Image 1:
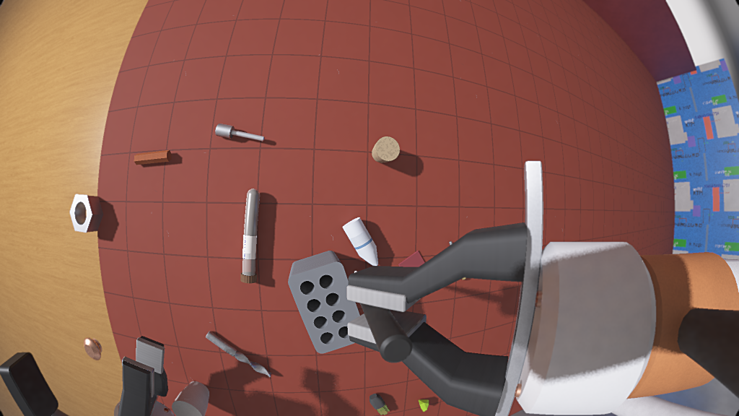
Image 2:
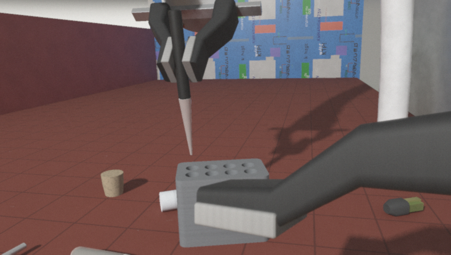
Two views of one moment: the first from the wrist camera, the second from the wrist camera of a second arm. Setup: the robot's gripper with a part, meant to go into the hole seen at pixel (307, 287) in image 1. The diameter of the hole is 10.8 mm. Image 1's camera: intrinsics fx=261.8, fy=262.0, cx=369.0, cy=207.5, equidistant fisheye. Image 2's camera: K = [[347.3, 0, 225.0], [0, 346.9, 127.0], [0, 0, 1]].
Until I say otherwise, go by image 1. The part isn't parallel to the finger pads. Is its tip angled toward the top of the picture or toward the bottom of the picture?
Down
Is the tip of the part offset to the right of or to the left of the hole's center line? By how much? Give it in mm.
37 mm right
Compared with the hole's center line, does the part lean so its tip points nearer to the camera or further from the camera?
Further
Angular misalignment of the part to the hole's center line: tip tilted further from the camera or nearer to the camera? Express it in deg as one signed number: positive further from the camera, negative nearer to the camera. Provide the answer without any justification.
3.2
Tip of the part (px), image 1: [355, 272]
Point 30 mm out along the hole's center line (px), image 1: [307, 301]
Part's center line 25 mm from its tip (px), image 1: [359, 280]
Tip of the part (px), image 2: [191, 154]
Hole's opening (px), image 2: [192, 174]
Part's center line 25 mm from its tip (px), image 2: [188, 126]
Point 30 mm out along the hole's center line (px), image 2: [190, 136]
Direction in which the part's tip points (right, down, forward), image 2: [0.08, 0.95, 0.29]
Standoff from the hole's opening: 4 mm
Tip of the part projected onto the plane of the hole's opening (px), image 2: [191, 159]
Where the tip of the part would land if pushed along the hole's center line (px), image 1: [354, 270]
